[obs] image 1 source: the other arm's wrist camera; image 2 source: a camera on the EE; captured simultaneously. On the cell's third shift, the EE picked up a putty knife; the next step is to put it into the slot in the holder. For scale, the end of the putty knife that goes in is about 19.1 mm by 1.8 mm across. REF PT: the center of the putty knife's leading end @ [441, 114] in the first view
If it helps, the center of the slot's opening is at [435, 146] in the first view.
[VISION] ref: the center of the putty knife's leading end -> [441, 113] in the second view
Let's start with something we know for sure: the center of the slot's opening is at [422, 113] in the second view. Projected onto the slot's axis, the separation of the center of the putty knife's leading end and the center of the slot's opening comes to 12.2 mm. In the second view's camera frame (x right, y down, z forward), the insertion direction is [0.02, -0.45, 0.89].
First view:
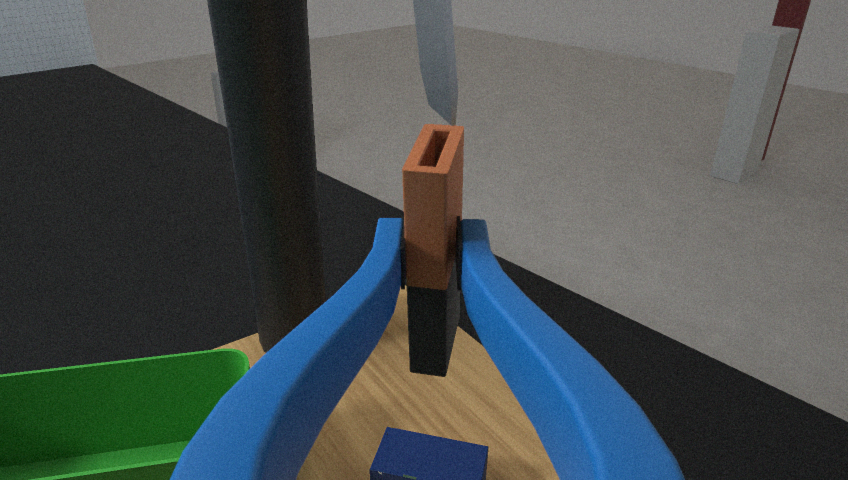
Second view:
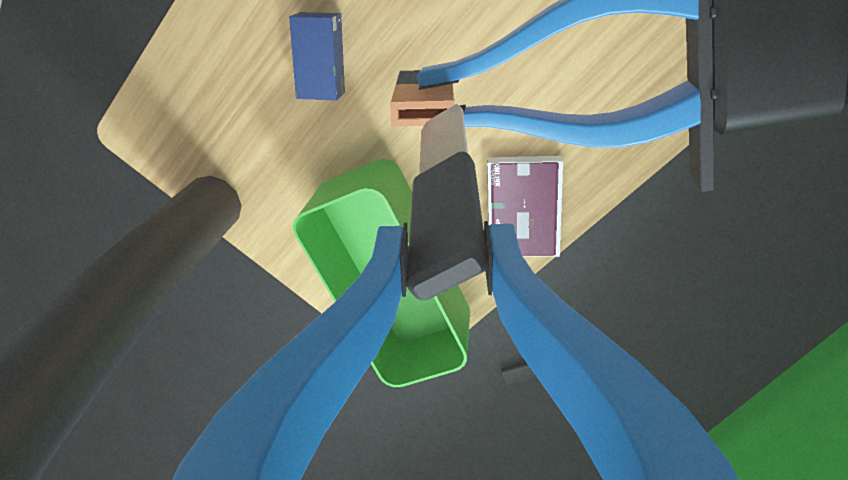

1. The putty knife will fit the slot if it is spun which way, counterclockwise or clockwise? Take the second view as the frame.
clockwise
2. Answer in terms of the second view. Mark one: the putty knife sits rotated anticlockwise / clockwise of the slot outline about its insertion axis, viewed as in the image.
anticlockwise
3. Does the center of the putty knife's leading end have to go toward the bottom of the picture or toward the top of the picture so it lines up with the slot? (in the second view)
down
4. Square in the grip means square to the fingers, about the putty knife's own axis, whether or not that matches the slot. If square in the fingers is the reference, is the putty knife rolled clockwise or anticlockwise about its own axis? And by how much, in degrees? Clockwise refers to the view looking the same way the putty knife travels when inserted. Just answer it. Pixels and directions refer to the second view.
anticlockwise, 31°
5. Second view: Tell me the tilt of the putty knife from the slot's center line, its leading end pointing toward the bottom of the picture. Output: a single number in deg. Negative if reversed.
-5
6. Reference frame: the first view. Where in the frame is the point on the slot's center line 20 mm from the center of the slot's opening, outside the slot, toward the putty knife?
[434, 69]
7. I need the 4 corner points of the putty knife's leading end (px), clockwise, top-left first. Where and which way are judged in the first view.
[428, 105], [432, 104], [455, 125], [451, 126]
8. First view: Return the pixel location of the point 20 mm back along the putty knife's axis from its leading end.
[433, 26]
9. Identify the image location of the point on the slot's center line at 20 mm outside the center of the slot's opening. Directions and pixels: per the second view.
[421, 126]
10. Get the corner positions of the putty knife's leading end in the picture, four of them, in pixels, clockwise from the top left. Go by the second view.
[426, 122], [456, 103], [457, 105], [427, 123]
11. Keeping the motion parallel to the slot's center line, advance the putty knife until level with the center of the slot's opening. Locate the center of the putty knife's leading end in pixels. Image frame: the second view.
[441, 106]
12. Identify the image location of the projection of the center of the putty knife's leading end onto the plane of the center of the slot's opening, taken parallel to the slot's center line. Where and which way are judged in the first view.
[441, 162]
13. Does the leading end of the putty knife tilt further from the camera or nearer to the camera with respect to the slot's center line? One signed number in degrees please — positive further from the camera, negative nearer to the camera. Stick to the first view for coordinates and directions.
0
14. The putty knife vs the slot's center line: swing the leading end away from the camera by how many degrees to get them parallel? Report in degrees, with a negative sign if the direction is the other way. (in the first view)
0
